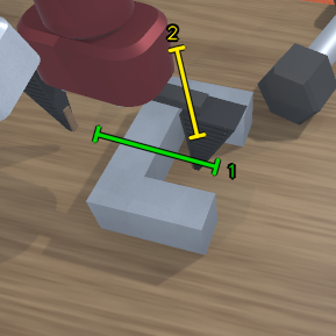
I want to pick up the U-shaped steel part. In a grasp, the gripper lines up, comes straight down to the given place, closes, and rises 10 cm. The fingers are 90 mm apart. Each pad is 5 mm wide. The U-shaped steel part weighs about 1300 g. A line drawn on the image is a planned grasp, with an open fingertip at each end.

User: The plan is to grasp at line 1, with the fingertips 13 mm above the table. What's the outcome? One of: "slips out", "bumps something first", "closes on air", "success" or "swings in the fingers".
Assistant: success
